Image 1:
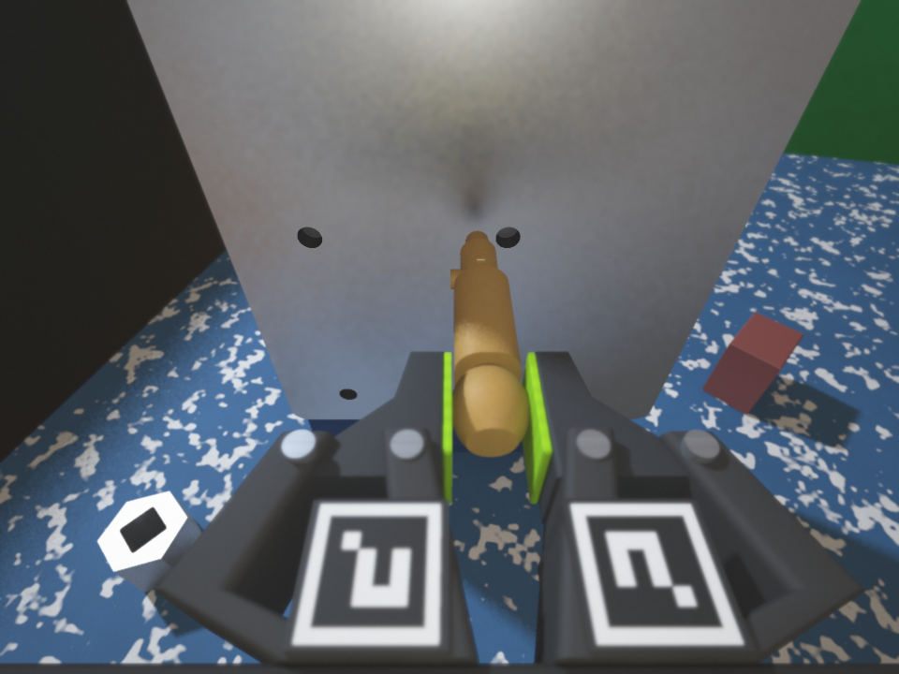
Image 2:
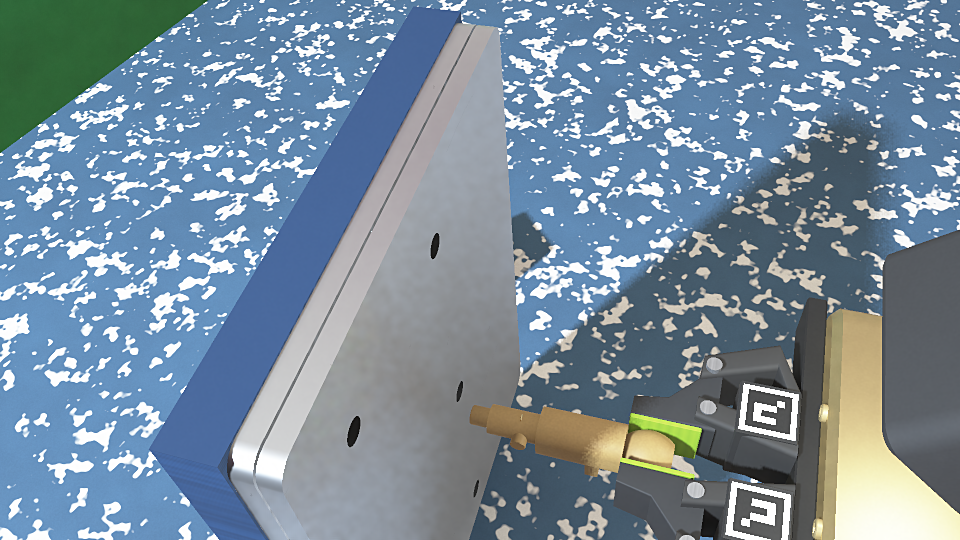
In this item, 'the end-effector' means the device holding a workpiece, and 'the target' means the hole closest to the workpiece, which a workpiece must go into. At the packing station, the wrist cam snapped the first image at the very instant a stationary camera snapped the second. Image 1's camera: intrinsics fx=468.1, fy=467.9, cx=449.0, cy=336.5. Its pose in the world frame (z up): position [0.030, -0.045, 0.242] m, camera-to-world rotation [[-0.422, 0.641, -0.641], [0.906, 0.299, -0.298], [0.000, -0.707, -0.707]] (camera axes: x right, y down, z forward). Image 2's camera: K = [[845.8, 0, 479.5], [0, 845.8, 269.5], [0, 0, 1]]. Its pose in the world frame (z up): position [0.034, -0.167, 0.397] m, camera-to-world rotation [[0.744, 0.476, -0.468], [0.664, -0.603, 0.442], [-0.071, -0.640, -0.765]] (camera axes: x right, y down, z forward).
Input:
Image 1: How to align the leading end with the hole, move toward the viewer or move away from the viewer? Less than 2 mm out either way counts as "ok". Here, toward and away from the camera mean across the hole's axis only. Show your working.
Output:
Image 1: leading end at (476, 240), hole at (508, 237)
Image 2: leading end at (472, 414), hole at (459, 391)
Let g be the gap along the axis, d the offset away from image 1's camera, and s the offset to the right in image 1
s ≈ -8.2 mm
In image 1 it looks -0.8 mm out along the axis: 0.55 g + 0.83 d + 0.05 s = -0.8
In image 2 it looks 5.2 mm out along the axis: 0.97 g + 0.22 d + 0.08 s = 5.2
Solving: g = 7.2 mm, d = -5.3 mm
Answer: Away

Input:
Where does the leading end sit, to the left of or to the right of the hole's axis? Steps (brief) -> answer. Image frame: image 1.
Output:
Leading end at (476, 240), hole at (508, 237)
Gap along the axis ≈ 7.2 mm
Pushed straight in, it lands at (475, 225)
Its miss has a component of 30.5 px to the left
Scale that way ≈ 3.74 px/mm
Offset = 30.5 / 3.74 = 8.2 mm
Answer: Left
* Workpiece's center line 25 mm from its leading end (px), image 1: (481, 304)
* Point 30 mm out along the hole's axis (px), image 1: (519, 311)
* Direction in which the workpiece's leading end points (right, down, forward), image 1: [0.00, -0.71, 0.71]
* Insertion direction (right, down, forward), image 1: [0.00, -0.71, 0.71]
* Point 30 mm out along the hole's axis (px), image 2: (553, 412)
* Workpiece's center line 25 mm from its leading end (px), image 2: (553, 432)
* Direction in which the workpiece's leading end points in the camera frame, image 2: [-0.95, -0.18, 0.24]
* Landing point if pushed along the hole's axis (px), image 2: (449, 409)
